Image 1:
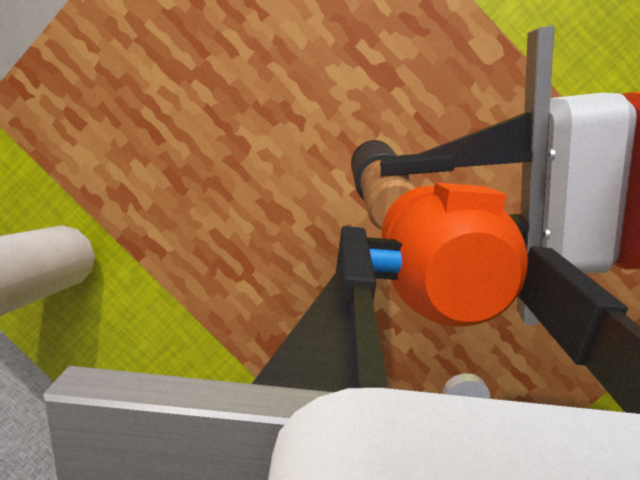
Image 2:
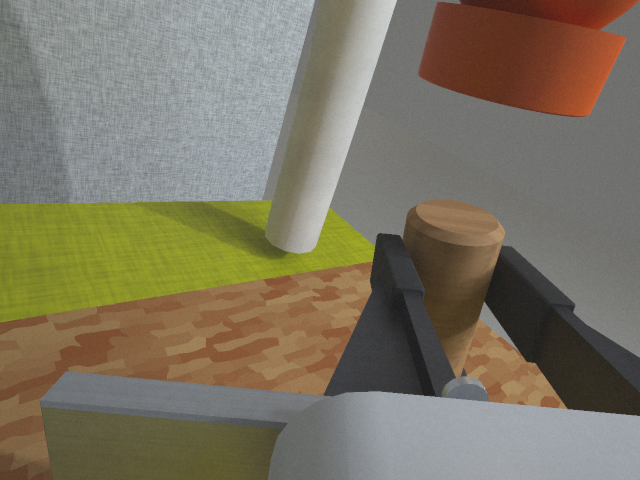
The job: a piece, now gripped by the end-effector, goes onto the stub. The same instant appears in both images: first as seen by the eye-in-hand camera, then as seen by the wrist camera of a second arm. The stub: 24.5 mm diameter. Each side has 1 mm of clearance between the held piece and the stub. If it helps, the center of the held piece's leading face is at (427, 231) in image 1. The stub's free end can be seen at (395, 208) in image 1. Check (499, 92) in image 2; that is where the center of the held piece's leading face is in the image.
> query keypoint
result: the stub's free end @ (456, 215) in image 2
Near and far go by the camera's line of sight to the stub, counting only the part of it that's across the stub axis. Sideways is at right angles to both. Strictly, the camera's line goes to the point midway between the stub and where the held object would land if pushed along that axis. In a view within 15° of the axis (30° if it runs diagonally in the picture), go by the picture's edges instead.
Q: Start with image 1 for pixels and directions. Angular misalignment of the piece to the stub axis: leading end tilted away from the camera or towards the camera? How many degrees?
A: away, 5 degrees
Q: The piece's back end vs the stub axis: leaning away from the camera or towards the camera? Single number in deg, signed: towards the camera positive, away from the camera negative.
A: +5
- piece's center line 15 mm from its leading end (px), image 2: (529, 10)
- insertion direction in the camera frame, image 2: [-0.07, 0.88, 0.46]
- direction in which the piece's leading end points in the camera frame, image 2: [-0.18, 0.86, 0.48]
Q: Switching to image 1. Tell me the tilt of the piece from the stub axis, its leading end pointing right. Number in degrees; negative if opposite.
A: -4
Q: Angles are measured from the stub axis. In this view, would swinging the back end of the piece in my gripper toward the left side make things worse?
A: No
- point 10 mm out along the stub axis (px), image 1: (398, 215)
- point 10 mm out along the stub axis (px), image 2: (465, 178)
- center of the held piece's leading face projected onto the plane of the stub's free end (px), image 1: (412, 207)
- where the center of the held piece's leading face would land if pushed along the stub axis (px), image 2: (463, 228)
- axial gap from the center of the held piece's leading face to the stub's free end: 31.4 mm
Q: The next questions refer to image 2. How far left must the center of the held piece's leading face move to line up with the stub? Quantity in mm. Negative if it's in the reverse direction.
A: +2.4
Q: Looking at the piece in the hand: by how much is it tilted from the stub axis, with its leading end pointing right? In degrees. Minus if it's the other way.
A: -6
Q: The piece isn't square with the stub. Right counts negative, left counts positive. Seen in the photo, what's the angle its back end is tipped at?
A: -6°
